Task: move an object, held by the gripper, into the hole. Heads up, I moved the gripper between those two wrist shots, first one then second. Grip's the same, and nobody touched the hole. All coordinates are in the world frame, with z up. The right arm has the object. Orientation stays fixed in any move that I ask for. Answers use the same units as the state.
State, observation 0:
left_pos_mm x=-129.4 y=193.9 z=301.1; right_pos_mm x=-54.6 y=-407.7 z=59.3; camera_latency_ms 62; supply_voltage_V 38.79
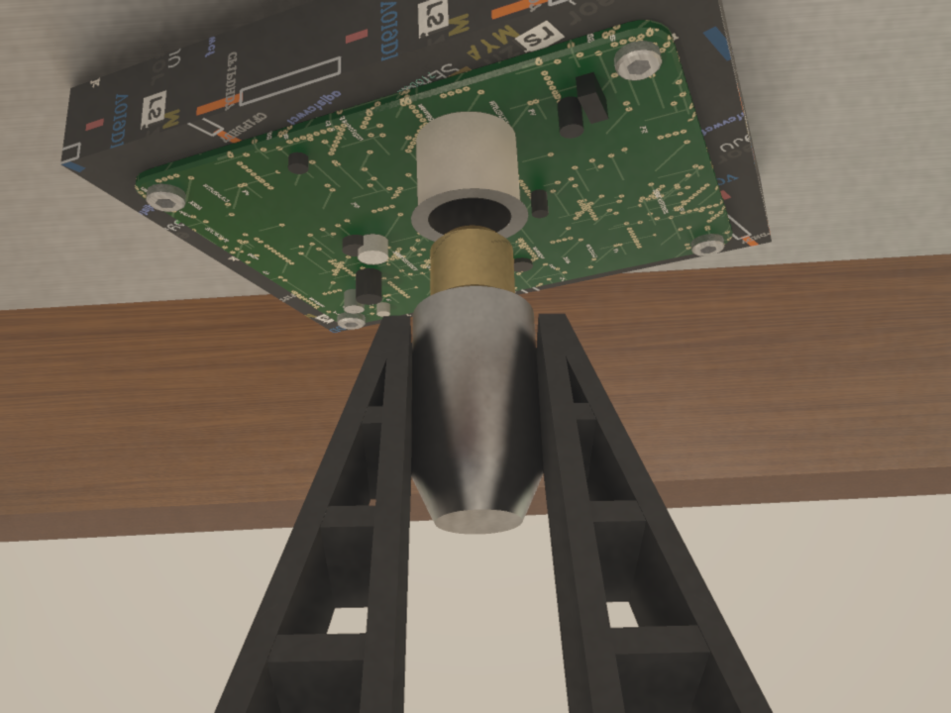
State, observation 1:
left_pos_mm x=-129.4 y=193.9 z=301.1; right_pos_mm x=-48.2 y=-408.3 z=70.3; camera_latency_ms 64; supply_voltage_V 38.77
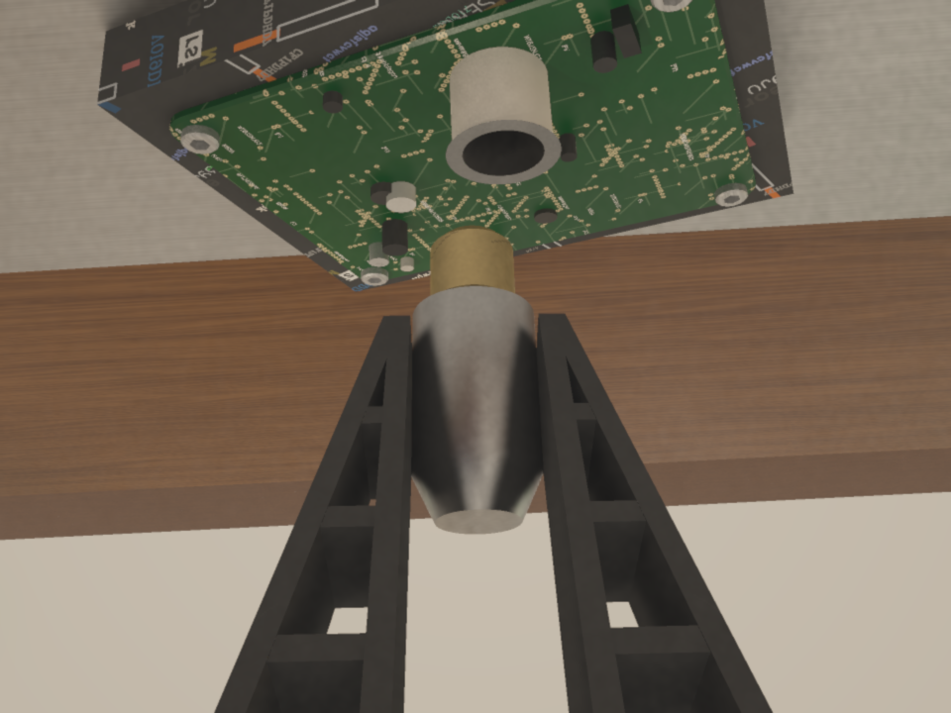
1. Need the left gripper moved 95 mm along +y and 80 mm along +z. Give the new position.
x=-129.4 y=288.9 z=381.1
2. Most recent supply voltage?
38.77 V
